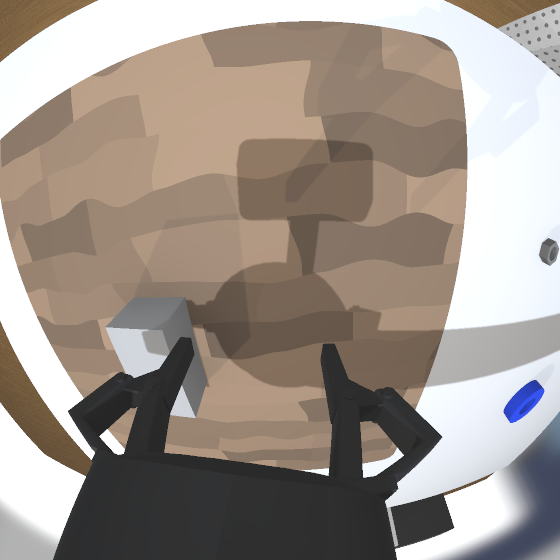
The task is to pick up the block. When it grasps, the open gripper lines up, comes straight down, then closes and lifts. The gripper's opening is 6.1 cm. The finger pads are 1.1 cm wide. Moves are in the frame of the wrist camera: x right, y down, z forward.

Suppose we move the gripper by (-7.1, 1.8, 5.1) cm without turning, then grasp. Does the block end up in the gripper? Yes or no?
Yes

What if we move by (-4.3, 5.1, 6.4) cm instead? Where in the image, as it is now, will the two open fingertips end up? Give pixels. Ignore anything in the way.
(172, 384) and (248, 392)

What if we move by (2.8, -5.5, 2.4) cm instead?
(254, 238) and (363, 243)
